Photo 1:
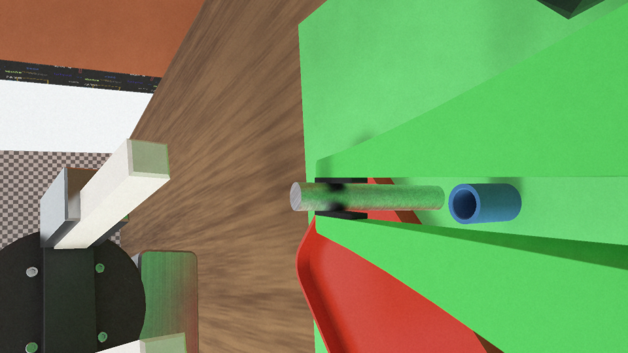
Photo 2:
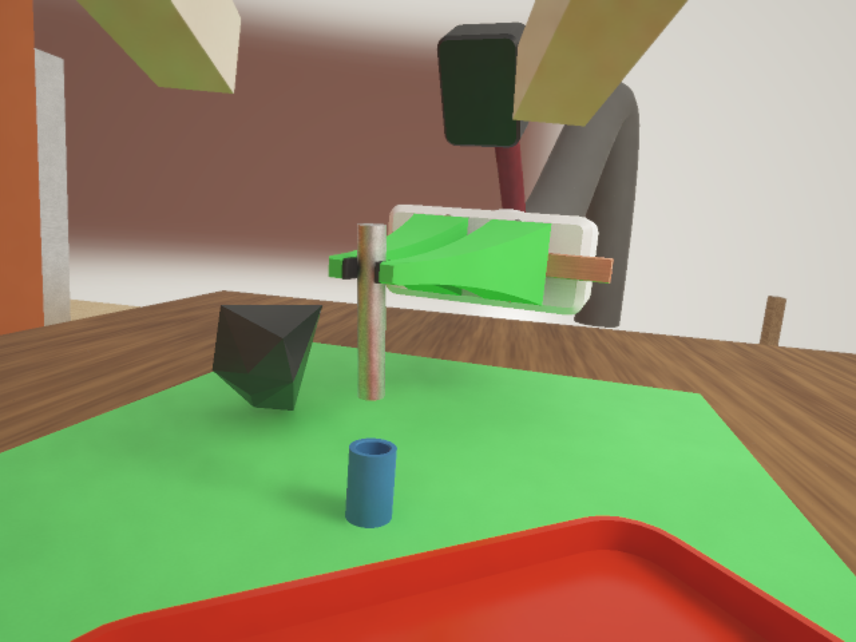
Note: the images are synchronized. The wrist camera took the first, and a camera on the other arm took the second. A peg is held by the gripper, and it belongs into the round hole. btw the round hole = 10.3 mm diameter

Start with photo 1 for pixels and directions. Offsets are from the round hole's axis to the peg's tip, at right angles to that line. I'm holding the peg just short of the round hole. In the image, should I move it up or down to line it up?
down

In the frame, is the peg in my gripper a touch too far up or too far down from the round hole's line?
up

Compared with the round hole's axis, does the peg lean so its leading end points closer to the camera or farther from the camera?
closer

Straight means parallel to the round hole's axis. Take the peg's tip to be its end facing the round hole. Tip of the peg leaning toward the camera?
Yes
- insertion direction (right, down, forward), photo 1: [0.86, 0.00, 0.51]

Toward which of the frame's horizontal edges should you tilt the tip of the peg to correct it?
Toward the top edge
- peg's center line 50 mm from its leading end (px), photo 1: (295, 196)
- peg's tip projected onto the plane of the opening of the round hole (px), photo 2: (368, 443)
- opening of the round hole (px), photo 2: (373, 447)
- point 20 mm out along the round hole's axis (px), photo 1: (420, 205)
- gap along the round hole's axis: 14.9 mm
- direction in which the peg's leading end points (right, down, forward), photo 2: [-0.03, 0.97, 0.23]
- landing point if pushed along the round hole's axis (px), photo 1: (468, 196)

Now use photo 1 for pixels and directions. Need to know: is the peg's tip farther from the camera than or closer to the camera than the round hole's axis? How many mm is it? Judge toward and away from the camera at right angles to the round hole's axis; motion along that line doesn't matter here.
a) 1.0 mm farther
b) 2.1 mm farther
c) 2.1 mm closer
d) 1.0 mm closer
c

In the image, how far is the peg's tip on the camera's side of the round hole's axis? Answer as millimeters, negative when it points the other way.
2.1
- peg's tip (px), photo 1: (436, 197)
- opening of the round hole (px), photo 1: (463, 203)
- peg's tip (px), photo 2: (371, 395)
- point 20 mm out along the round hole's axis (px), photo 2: (377, 382)
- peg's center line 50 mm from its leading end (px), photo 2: (371, 224)
